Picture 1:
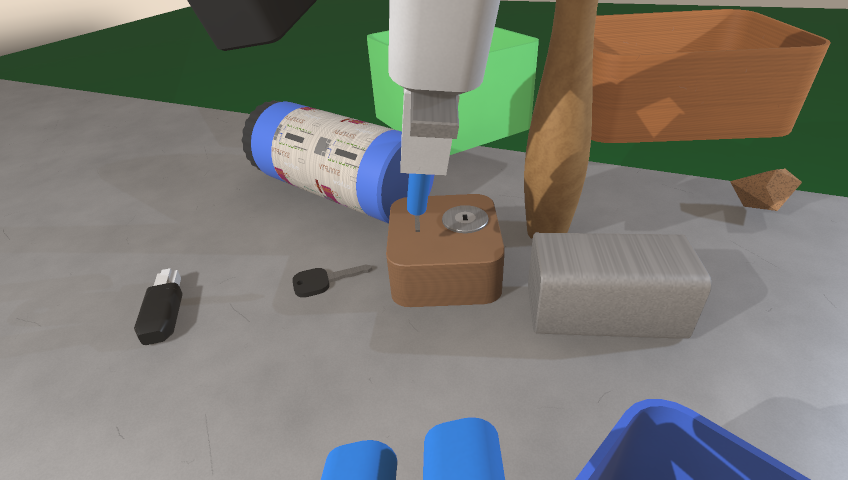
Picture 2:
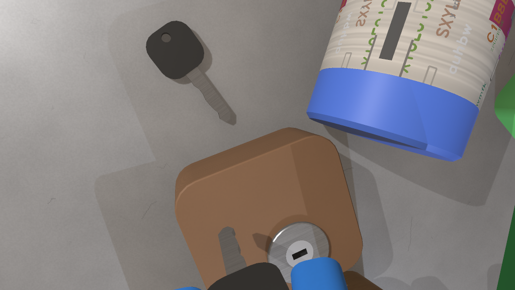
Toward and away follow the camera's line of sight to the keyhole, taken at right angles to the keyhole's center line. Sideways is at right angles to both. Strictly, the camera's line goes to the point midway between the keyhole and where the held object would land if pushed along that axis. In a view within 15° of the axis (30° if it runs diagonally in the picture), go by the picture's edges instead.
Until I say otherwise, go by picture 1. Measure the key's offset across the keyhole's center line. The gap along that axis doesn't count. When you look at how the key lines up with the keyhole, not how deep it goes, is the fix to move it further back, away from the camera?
Yes
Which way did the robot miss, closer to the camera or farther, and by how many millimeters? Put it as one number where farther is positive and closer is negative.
-25 mm
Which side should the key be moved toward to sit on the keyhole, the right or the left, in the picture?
right
